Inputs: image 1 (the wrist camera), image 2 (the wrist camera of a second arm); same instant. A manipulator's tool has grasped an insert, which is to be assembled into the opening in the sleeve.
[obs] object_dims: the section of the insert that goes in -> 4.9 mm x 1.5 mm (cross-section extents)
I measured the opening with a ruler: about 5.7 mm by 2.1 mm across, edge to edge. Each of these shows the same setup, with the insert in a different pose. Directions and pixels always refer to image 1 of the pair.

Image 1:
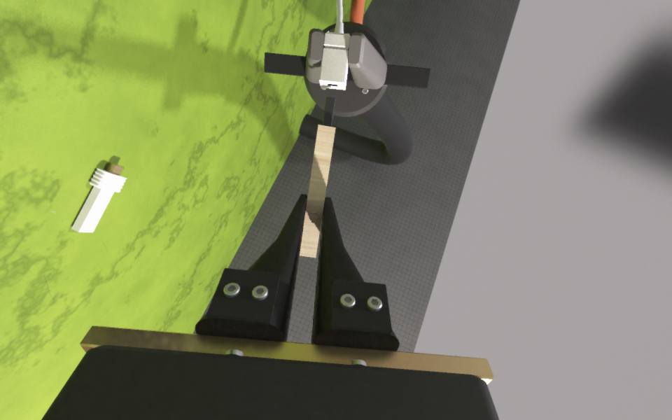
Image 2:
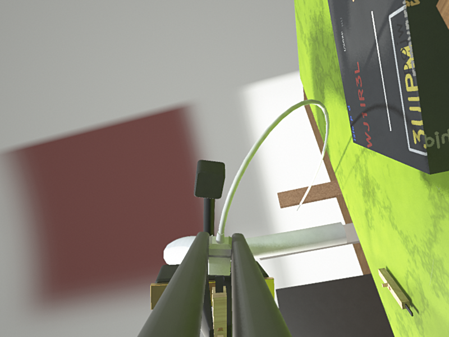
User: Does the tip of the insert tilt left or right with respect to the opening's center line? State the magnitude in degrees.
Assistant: Right, 2 degrees
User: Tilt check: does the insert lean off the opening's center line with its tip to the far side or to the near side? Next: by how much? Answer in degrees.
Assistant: Near side, 6 degrees
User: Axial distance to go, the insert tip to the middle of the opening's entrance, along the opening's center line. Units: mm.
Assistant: 6.2 mm

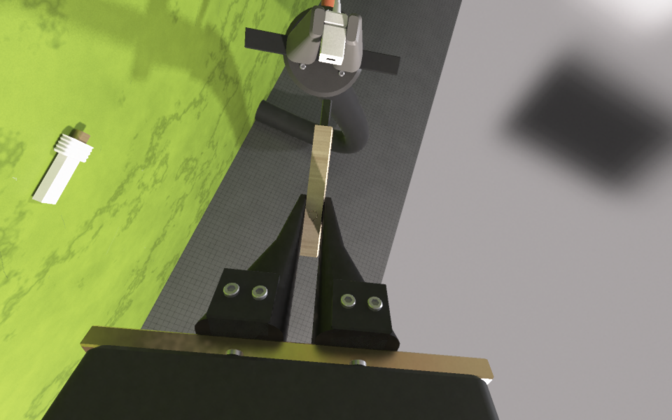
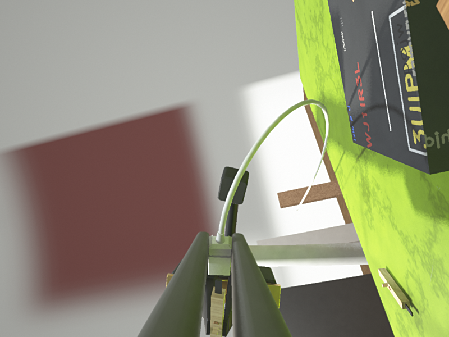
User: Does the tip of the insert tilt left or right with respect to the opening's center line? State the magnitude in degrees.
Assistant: 0 degrees
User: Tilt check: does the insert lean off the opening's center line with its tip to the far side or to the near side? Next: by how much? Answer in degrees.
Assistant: 0 degrees
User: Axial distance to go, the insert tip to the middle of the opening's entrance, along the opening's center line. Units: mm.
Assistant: 25.6 mm
